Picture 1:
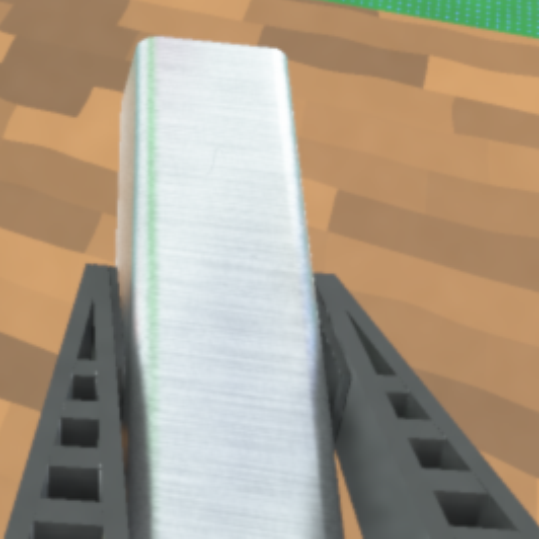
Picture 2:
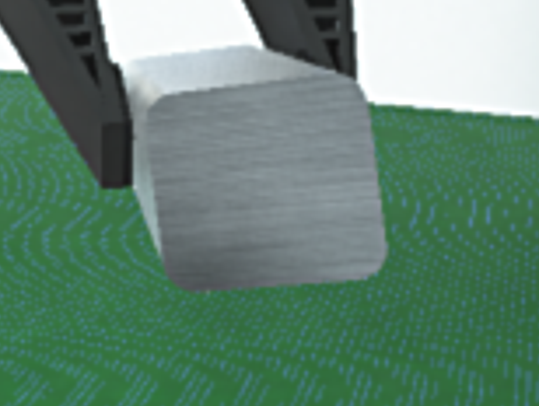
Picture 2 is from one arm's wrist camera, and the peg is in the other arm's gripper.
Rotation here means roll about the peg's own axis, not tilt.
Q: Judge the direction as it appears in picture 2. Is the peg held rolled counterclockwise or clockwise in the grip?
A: Counterclockwise
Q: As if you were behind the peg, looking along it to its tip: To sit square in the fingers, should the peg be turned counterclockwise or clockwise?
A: Counterclockwise
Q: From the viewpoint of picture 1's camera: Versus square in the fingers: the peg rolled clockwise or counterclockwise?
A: Clockwise
